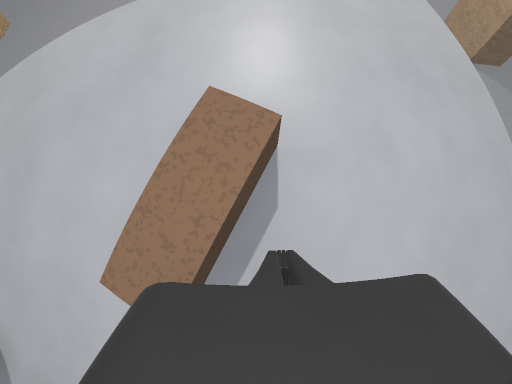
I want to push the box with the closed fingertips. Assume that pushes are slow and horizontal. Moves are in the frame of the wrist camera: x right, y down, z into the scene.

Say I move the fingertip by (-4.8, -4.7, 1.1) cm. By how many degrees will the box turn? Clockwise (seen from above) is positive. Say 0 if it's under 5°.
-23

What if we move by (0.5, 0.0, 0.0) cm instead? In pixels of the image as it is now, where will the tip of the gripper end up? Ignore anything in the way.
(289, 258)
